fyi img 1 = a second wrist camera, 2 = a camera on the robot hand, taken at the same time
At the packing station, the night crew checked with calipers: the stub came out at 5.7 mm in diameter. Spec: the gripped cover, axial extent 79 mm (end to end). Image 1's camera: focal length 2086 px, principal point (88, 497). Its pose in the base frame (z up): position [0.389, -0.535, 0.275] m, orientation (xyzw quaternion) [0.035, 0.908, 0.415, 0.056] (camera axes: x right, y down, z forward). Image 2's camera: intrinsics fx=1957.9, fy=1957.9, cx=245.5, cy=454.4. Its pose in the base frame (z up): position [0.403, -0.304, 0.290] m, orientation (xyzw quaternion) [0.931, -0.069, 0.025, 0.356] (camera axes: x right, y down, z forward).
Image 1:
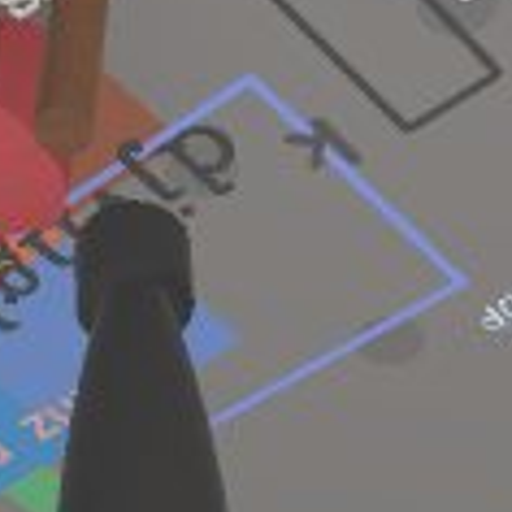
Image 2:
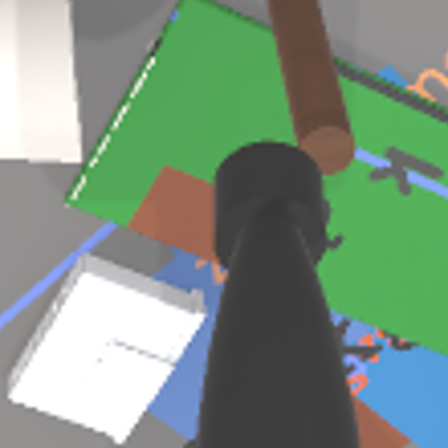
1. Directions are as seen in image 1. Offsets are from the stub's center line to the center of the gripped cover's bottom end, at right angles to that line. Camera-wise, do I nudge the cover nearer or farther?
nearer
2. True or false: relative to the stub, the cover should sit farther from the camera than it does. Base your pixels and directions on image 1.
False
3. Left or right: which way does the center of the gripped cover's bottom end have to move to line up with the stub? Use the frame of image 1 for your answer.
left
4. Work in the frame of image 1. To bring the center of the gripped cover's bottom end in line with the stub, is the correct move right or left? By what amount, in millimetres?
7 mm left
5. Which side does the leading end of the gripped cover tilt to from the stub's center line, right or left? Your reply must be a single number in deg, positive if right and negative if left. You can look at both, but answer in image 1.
-4.3
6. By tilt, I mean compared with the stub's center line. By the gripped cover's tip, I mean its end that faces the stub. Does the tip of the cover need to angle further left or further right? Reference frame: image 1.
Further right
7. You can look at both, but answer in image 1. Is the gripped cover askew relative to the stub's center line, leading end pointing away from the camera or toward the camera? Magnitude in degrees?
4.5° away
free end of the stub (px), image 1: (63, 132)
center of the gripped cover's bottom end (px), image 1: (132, 245)
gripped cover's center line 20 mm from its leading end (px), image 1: (137, 395)
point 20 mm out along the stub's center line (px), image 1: (44, 282)
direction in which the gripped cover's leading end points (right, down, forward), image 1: [-0.01, -0.71, 0.70]
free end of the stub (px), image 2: (327, 151)
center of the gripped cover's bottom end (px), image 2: (268, 184)
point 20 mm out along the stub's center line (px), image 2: (354, 269)
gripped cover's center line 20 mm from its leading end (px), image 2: (273, 326)
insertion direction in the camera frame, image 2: [-0.10, -0.66, 0.74]
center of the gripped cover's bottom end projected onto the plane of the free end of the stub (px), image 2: (256, 123)
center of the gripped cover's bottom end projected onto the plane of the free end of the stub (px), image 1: (139, 166)
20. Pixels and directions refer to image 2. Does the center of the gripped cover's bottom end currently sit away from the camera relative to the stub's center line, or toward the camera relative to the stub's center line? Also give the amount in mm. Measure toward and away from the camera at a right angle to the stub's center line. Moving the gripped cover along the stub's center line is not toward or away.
5 mm toward
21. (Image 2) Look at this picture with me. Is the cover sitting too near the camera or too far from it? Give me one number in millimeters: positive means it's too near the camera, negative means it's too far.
+5 mm
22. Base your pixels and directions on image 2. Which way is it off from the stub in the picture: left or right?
Left
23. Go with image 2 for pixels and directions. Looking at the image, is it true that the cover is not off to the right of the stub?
Yes
